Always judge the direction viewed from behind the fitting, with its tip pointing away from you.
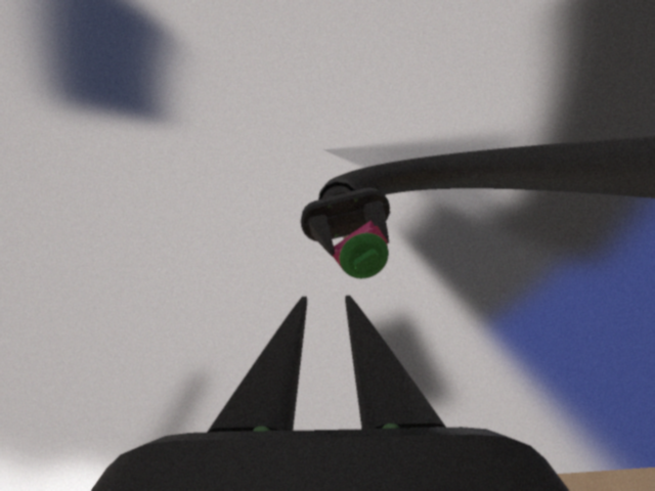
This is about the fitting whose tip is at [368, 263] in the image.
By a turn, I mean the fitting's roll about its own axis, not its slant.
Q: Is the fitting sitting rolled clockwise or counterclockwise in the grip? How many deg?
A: 22° clockwise
